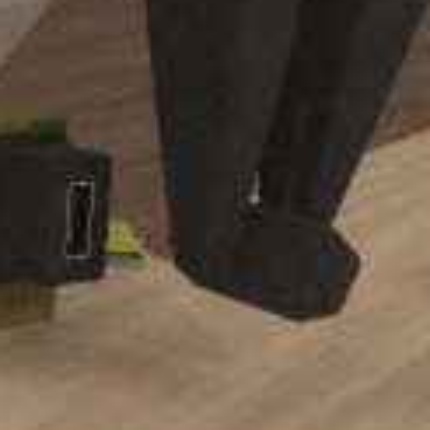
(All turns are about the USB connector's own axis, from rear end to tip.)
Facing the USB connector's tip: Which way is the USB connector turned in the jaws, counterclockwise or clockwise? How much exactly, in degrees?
Counterclockwise, 22.4 degrees
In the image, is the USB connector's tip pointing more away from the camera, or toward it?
Away
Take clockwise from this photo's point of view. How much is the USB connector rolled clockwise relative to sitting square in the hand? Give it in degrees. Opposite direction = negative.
22.4
